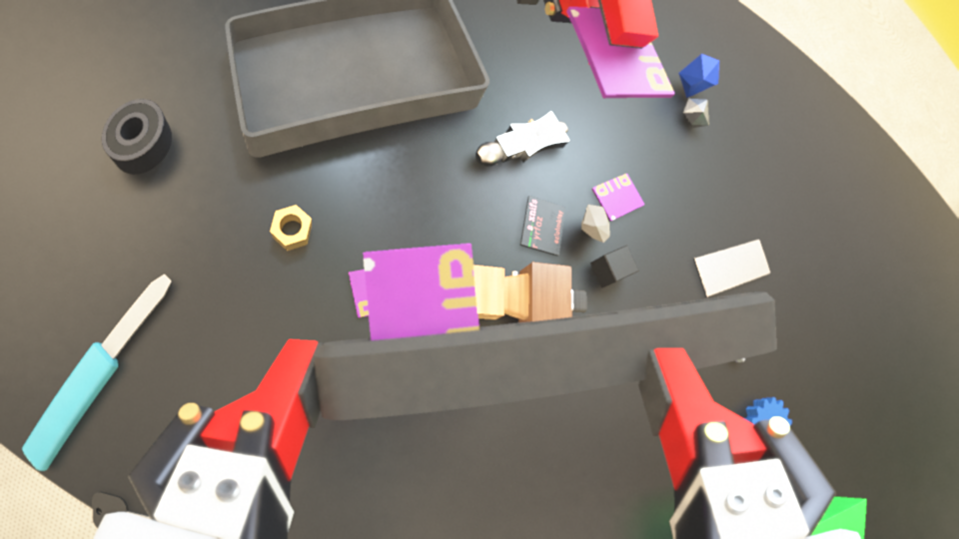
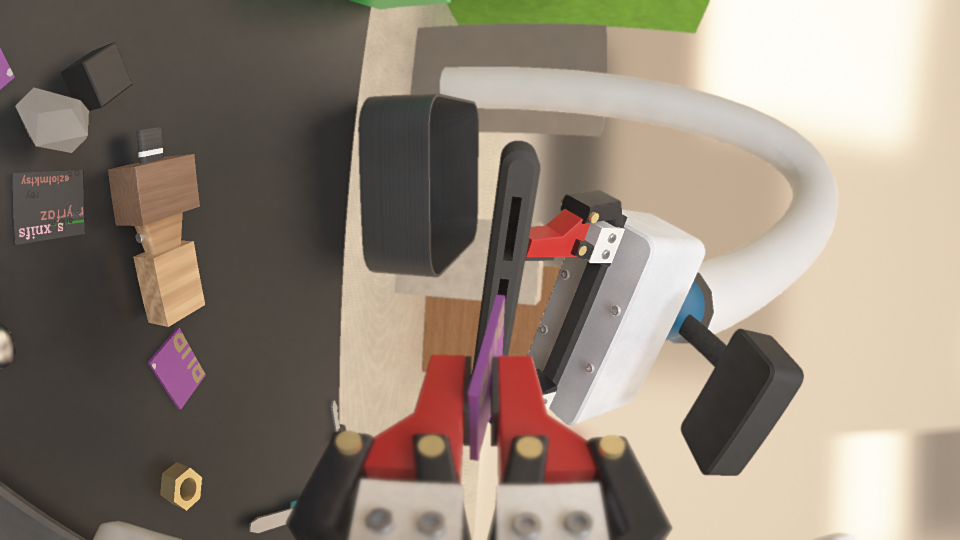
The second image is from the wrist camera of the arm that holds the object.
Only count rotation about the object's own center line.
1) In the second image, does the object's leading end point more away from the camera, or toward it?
Away
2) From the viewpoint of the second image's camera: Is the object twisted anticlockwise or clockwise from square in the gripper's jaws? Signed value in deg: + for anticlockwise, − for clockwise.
1
